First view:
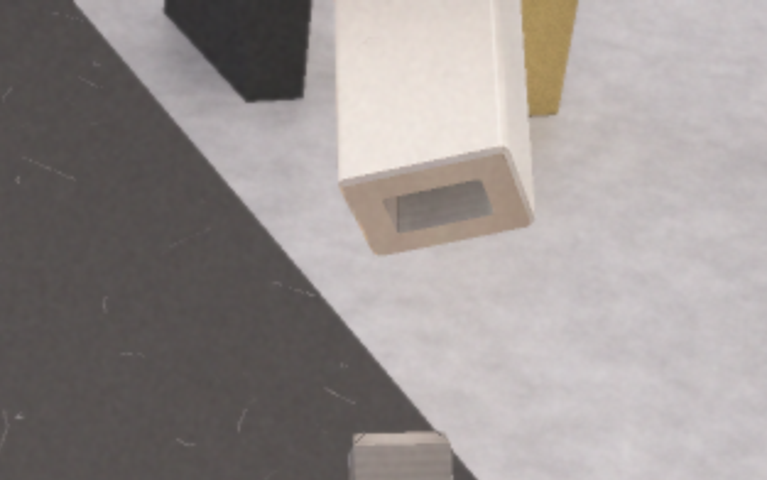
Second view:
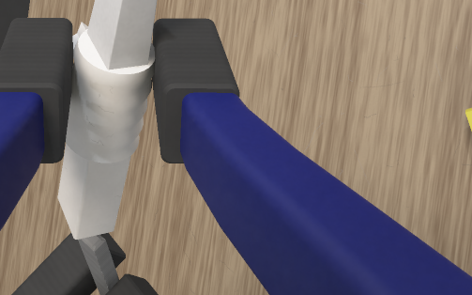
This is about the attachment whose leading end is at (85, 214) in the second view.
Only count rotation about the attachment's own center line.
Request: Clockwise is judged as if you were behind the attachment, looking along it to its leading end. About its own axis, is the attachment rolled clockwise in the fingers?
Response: no
